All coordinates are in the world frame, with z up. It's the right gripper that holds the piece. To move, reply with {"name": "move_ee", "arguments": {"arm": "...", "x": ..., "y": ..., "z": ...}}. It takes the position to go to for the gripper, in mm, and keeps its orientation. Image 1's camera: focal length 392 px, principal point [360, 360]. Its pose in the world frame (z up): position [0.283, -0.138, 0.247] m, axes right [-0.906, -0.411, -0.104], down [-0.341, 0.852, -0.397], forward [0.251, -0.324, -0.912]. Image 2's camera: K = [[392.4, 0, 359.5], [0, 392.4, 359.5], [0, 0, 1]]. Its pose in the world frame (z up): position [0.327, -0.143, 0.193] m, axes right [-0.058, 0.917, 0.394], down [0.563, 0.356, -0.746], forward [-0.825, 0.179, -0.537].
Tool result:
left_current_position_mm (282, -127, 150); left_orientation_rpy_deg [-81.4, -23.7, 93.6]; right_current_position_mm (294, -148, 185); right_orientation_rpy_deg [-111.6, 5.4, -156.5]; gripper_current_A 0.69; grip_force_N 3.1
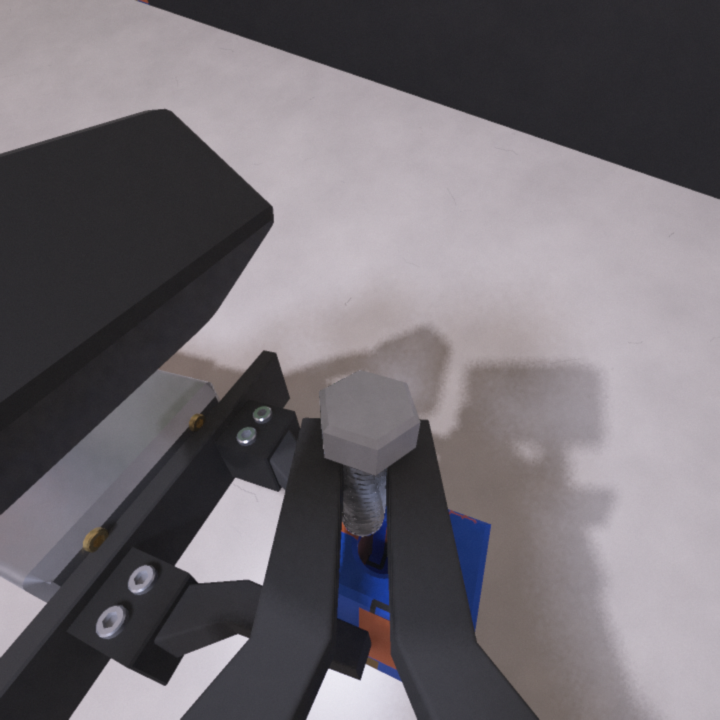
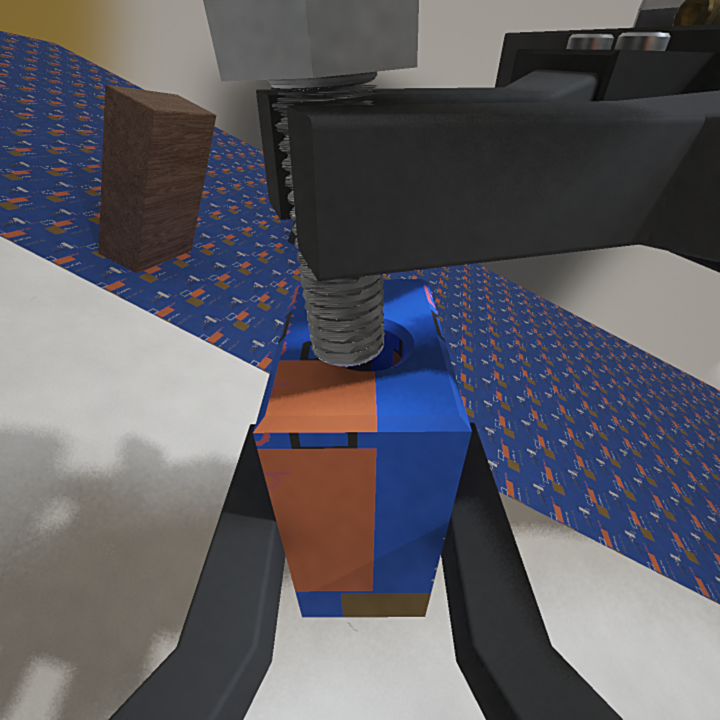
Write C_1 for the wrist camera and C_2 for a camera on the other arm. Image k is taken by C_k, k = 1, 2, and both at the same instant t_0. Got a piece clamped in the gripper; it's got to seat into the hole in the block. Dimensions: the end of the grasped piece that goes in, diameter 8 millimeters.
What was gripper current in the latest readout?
0.69 A

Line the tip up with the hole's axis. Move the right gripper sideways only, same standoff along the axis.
{"name": "move_ee", "arguments": {"arm": "right", "x": 289, "y": -146, "z": 186}}
